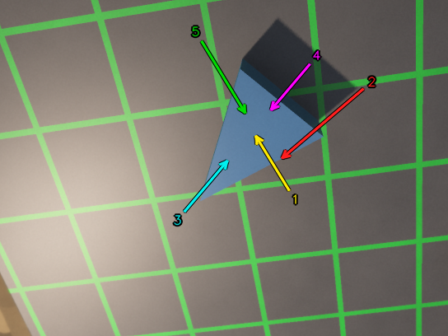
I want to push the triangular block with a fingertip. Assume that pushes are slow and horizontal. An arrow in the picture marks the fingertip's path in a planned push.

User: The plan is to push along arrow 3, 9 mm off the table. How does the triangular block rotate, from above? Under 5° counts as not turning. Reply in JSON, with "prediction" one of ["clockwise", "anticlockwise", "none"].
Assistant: {"prediction": "none"}
